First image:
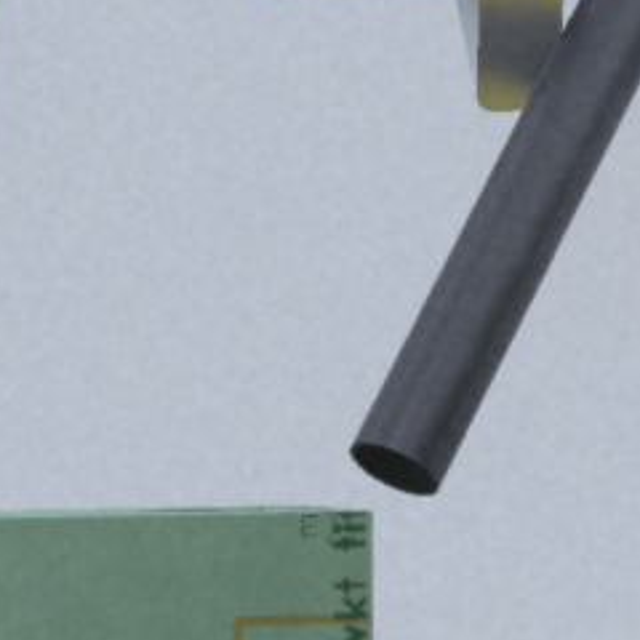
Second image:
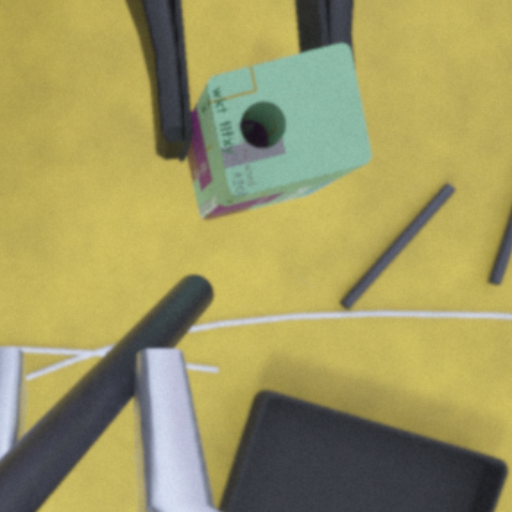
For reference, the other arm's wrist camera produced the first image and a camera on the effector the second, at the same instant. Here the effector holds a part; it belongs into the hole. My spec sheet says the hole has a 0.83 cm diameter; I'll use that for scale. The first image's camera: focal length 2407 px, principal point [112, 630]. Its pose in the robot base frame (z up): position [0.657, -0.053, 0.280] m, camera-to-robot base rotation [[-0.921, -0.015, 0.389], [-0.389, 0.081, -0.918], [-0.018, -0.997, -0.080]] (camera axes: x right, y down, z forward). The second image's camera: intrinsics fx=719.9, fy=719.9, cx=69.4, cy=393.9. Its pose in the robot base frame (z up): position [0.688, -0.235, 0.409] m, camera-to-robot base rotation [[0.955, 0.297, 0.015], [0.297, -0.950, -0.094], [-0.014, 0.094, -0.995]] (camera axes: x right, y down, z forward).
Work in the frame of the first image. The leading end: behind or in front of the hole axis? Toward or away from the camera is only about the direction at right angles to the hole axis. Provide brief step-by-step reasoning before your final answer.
The first image: leading end at [393, 469], hole at [204, 510]
The second image: leading end at [194, 293], hole at [263, 125]
Let g be the gap along the axis, d the offset away from the first image's camera, and s the offset to the right in the first image
s ≈ 12.6 mm
In the first image it looks 2.7 mm out along the axis: 1.0 g + 0.02 d = 2.7
In the second image it looks 11.9 mm across the axis (right is positive): 0.7 d - 0.71 s = 11.9
Solving: g = 2.1 mm, d = 29.8 mm
=> Behind
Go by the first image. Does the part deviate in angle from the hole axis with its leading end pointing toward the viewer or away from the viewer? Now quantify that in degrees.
Toward, 23°
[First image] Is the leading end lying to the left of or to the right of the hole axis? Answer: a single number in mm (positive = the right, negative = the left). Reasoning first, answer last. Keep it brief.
Leading end at [393, 469], hole at [204, 510]
Gap along the axis ≈ 2.2 mm
Pushed straight in, it lands at [394, 499]
Its miss has a component of 188.5 px to the right
Scale that way ≈ 15.0 px/mm
Offset = 188.5 / 15.0 = 12.6 mm
=> +12.6
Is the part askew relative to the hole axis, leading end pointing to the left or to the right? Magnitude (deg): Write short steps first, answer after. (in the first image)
Leading end at [393, 469]
30 mm back along its center line: [560, 139]
If it were straight, that would be at [390, 51]
The difference has a component of 179.2 px to the right
At about 13.66 px/mm, that's 179.2 / 13.66 = 13.1 mm
Its rear end leans asin(13.1 / 30) = 26° that way, so its leading end points to the left
=> Left, 26°
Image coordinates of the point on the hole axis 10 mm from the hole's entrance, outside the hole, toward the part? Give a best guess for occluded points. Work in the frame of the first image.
[202, 345]
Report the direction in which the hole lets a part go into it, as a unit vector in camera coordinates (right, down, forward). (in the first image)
[0.02, 1.00, 0.07]
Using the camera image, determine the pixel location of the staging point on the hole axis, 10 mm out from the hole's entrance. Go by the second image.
[278, 109]
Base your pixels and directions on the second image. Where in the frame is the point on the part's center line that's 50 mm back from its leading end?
[73, 424]
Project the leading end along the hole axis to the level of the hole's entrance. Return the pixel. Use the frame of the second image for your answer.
[192, 293]
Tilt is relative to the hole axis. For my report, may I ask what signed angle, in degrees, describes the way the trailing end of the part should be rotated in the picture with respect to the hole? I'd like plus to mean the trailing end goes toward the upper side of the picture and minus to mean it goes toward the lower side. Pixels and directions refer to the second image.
+21°
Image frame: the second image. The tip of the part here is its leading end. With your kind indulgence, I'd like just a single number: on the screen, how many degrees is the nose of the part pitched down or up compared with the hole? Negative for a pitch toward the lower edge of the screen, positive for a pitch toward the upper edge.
+21°
